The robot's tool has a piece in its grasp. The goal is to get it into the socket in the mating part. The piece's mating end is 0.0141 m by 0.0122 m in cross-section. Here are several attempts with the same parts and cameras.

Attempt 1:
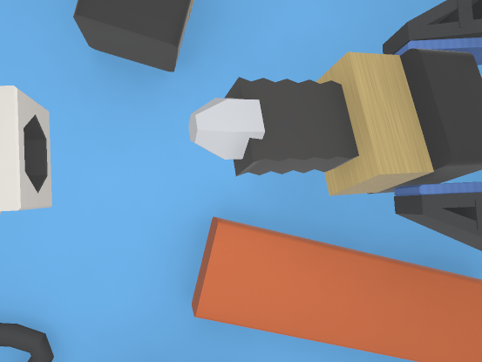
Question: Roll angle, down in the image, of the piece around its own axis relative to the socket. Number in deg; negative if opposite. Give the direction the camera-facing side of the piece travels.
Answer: -14
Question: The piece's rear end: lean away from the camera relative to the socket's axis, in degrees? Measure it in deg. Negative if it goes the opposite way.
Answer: +12
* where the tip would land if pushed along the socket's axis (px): (39, 132)

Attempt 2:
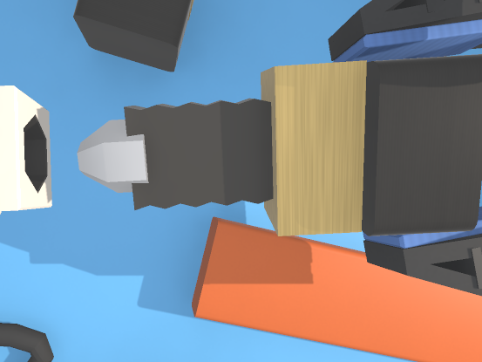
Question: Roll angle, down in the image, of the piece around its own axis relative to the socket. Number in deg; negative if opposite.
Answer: +14
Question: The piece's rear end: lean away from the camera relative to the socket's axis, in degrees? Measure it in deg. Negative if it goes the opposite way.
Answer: -7
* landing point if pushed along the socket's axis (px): (34, 160)

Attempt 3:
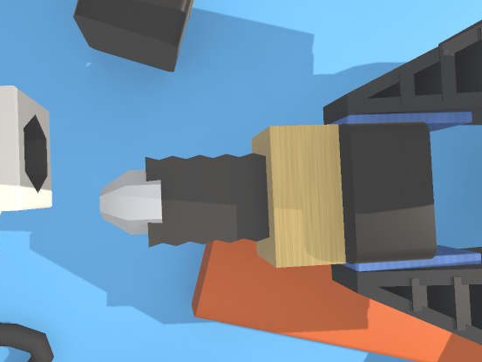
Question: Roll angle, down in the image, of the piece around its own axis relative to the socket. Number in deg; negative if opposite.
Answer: 0
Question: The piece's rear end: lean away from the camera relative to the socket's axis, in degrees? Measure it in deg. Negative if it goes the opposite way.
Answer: -1
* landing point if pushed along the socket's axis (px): (51, 206)

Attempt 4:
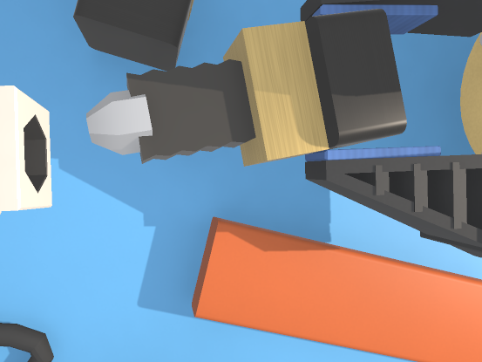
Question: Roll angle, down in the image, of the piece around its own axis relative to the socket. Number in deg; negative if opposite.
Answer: +1
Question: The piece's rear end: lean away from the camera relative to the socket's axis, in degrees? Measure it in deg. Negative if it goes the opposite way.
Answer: +6
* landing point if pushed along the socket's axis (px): (49, 129)

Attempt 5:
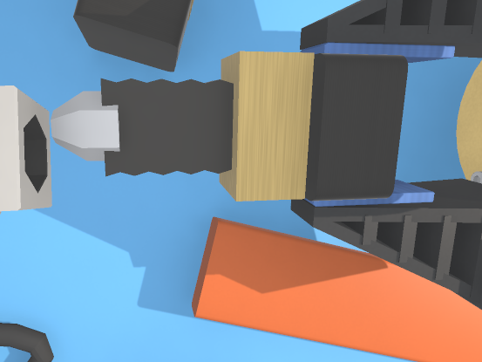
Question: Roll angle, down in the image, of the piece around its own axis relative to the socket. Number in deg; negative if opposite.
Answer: +15
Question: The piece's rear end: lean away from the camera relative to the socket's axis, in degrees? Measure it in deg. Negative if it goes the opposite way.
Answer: +3
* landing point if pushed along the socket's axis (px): (39, 127)

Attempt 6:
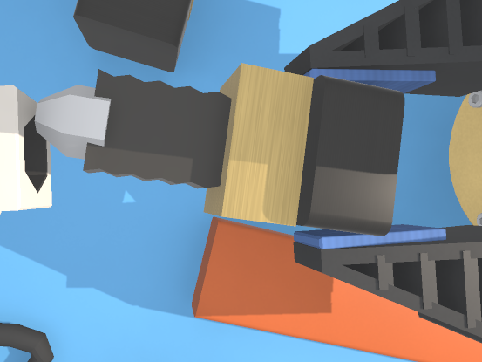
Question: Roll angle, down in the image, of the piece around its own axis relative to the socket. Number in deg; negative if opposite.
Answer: 0
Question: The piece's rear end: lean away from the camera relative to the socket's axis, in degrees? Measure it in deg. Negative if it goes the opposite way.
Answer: +3
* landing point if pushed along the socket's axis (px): (32, 115)
